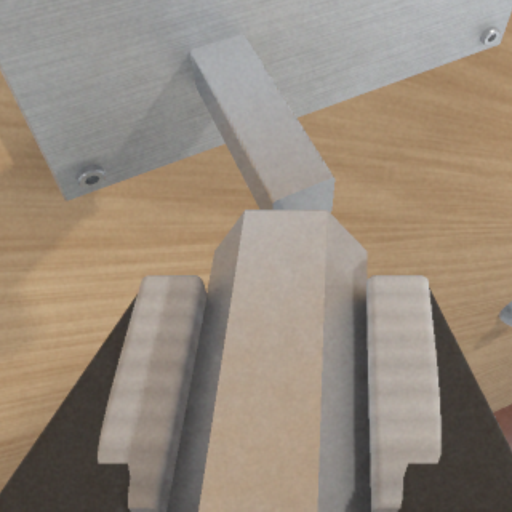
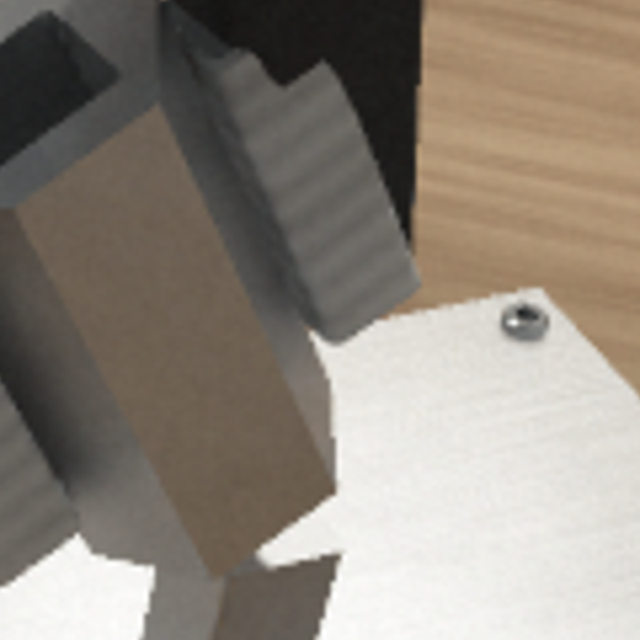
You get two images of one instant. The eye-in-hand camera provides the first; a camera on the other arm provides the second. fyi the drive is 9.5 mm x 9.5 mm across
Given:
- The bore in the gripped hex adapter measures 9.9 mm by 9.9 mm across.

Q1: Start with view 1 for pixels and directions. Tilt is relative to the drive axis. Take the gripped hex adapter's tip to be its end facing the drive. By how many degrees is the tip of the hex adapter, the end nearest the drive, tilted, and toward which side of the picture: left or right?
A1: 26° to the right
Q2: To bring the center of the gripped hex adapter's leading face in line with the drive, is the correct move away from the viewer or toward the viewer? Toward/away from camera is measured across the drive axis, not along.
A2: Away
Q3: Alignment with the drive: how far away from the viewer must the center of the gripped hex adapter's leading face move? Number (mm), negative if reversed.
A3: 1.5
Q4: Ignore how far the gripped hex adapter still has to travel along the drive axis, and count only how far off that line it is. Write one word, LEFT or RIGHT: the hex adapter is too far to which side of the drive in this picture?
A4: LEFT
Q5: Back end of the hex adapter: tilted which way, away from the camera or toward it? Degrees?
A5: Toward the camera, 15°
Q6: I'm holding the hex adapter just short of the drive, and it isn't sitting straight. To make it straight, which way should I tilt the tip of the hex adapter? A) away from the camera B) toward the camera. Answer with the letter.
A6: B
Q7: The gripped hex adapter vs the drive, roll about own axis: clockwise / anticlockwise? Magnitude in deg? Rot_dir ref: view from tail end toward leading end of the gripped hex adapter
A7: Anticlockwise, 3 degrees
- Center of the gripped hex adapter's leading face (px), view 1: (290, 249)
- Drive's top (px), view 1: (303, 207)
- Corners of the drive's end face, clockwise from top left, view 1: (272, 202), (335, 176), (331, 212), (273, 237)
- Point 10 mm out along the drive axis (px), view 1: (337, 265)
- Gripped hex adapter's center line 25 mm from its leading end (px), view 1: (274, 453)
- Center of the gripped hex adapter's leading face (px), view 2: (212, 471)
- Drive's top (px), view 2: (257, 519)
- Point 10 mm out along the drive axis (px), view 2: (285, 408)
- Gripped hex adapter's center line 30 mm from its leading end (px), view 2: (51, 156)
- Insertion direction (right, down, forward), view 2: [-0.08, 0.67, 0.74]
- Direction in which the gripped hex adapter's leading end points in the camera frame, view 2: [0.42, 0.54, 0.73]
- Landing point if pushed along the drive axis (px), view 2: (199, 528)
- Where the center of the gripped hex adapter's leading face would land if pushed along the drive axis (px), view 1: (274, 218)
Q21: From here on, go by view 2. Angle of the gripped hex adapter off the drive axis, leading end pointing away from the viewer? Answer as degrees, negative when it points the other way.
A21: 14
